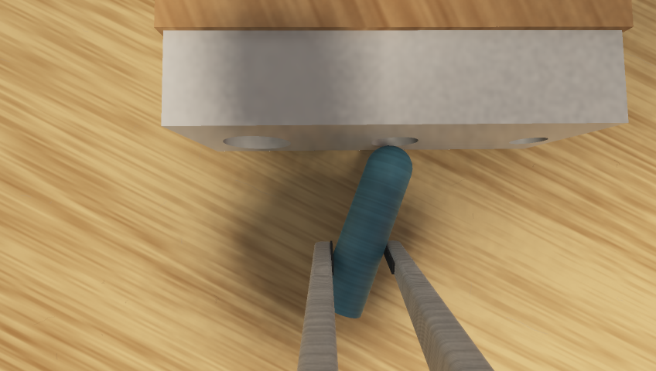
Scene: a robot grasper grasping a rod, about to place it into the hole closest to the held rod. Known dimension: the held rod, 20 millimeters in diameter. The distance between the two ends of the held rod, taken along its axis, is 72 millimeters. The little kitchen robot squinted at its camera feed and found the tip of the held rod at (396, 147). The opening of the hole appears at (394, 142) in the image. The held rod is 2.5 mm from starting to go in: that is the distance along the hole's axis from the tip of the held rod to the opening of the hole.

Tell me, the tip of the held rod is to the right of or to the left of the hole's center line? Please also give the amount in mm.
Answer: Right, 1 mm
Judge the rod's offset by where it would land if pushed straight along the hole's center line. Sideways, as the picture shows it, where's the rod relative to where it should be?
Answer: Too far right
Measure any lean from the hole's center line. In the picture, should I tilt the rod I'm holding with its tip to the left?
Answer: Yes
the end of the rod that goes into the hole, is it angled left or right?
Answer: right
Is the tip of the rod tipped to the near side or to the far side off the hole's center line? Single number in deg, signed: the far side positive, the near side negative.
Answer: 5
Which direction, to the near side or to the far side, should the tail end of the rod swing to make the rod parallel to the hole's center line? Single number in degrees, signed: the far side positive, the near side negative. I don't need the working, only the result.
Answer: 5
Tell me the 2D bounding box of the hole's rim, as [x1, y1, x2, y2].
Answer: [370, 137, 418, 146]
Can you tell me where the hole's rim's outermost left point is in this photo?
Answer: (370, 143)
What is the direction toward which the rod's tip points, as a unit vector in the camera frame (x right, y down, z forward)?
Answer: [0.35, -0.94, 0.06]
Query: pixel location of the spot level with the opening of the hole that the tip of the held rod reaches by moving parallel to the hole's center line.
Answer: (396, 141)
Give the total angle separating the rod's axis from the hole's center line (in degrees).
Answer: 21°
